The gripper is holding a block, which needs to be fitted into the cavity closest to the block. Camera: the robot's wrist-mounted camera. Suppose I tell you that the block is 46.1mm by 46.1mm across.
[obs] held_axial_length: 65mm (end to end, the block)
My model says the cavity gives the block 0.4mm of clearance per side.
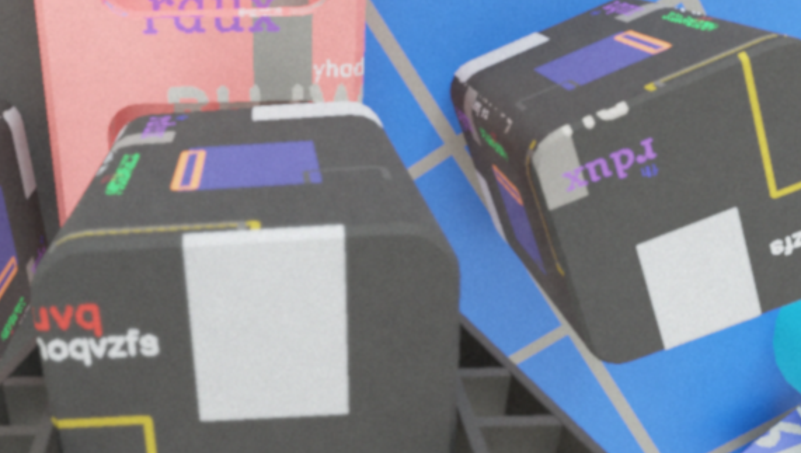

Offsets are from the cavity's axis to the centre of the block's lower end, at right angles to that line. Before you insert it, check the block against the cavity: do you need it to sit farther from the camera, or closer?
Farther
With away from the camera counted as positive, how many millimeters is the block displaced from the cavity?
-5.8 mm
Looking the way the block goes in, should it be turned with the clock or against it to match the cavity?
With it
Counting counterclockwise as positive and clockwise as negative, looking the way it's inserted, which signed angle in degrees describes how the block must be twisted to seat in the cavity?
-2°
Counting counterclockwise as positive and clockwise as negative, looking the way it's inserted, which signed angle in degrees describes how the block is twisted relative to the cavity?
2°
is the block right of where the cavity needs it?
yes
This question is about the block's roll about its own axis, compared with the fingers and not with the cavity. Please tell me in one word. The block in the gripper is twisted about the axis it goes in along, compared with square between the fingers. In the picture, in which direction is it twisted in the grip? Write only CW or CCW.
CCW
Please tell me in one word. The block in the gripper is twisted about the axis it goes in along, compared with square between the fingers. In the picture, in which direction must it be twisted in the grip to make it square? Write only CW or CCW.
CW
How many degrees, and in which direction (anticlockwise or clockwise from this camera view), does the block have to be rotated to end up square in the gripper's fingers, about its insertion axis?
2°, clockwise
